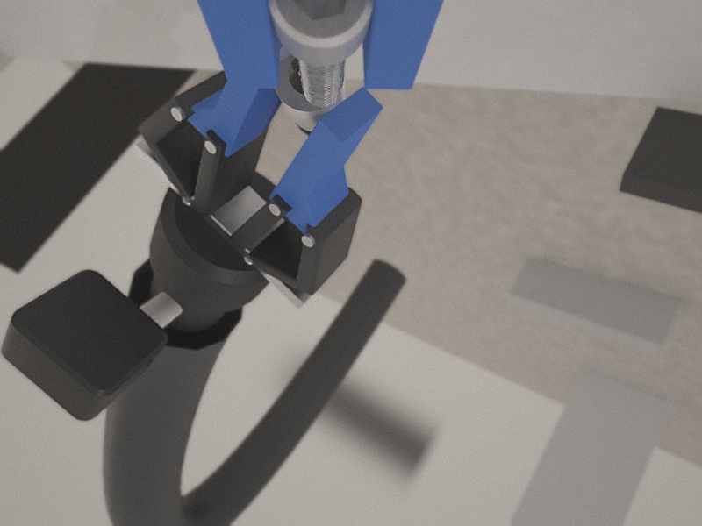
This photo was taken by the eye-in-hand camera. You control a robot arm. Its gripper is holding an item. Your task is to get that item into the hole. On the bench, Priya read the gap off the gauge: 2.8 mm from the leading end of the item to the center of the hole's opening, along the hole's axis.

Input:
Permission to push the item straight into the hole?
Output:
Not yet. Swing the item's tail end 3 degrees left, pivoting on its tip. Shift the item 3.8 mm left and 4.2 mm up in the image. Then push it straight in.
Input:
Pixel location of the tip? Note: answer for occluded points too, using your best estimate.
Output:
(321, 88)
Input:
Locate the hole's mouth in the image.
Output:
(307, 74)
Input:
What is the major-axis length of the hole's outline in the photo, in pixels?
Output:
41 px
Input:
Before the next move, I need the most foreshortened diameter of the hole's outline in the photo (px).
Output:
39 px
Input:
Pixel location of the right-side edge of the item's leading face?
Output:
(340, 88)
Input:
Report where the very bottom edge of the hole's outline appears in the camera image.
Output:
(308, 94)
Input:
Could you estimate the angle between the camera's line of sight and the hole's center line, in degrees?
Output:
16 degrees
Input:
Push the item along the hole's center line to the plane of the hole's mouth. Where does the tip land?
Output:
(322, 91)
